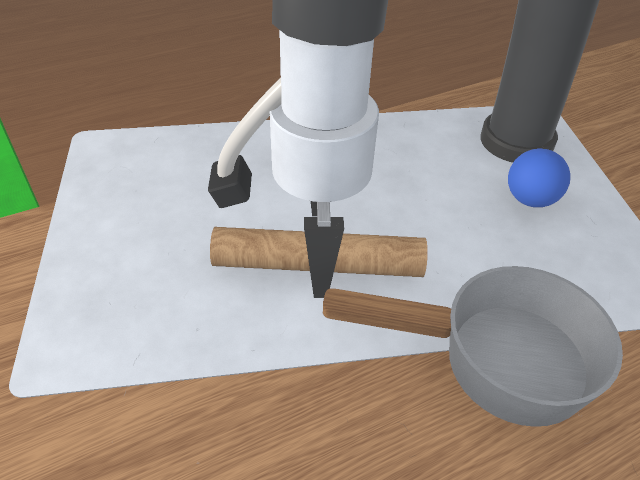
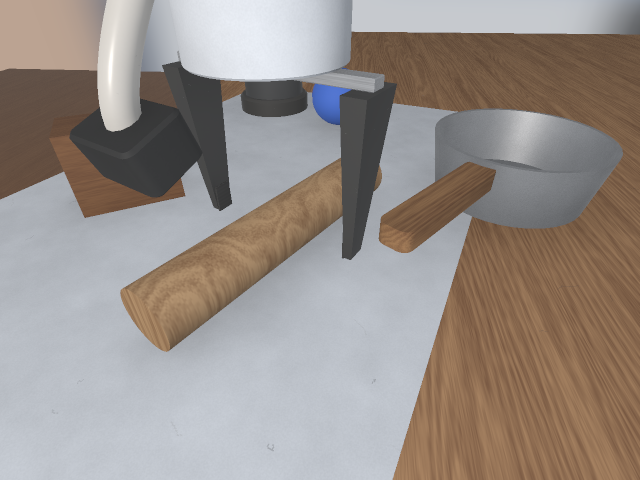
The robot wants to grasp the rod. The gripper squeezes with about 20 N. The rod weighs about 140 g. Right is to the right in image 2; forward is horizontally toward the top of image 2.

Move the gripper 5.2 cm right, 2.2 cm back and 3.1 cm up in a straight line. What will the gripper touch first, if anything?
The pan
